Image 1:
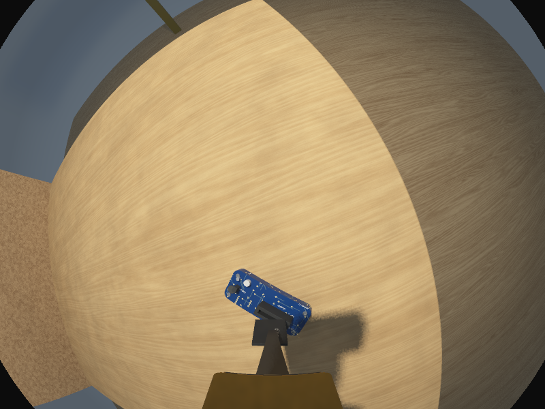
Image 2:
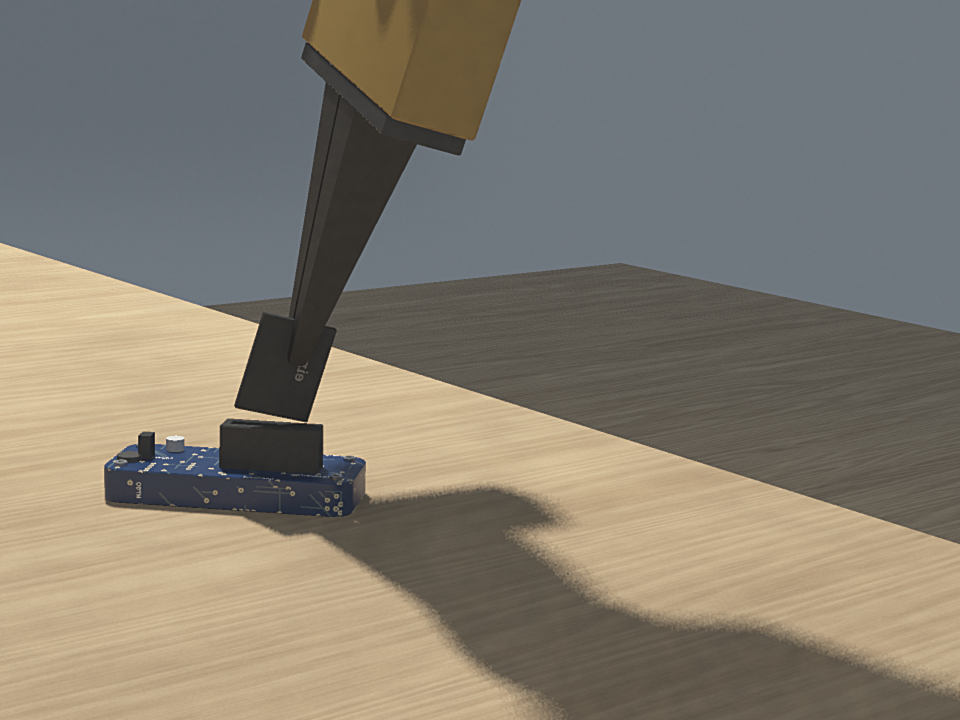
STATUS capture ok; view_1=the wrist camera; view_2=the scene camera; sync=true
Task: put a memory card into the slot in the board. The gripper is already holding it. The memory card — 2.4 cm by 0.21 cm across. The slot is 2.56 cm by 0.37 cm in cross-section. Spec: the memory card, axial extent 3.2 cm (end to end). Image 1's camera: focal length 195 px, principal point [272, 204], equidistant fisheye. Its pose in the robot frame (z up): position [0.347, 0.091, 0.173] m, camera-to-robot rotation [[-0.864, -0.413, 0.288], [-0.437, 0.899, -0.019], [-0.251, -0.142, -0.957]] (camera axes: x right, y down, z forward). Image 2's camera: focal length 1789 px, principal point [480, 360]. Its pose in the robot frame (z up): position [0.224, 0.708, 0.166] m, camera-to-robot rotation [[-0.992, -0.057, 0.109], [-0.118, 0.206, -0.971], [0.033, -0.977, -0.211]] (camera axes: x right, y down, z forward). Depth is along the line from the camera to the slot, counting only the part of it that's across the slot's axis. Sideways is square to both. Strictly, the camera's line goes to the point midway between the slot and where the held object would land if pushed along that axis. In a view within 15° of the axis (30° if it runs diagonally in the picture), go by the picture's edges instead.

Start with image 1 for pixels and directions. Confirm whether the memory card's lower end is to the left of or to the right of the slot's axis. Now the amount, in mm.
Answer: 0 mm
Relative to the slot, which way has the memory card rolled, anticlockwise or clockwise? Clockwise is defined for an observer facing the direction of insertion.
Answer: anticlockwise
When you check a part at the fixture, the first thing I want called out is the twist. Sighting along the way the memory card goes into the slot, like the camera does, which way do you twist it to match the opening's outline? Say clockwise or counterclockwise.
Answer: clockwise
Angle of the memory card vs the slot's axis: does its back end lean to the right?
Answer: yes
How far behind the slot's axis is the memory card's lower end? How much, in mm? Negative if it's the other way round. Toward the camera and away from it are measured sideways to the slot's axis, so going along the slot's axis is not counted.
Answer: 0
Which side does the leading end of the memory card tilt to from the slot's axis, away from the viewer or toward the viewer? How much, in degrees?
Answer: toward, 1 degree
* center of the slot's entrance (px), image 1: [271, 319]
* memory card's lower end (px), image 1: [270, 320]
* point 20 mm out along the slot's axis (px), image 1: [264, 329]
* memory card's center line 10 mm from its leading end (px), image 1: [270, 327]
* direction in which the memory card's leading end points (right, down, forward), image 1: [0.00, 0.00, 1.00]
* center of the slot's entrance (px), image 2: [271, 424]
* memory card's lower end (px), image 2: [270, 414]
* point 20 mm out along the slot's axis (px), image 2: [272, 362]
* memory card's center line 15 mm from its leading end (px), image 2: [284, 370]
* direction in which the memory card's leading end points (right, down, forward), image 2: [-0.31, 0.92, 0.25]
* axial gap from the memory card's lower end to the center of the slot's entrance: 3 mm
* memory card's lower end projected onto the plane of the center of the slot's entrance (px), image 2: [270, 424]
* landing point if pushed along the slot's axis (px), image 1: [271, 318]
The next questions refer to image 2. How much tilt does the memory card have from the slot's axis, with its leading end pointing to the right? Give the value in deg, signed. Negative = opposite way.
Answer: -16
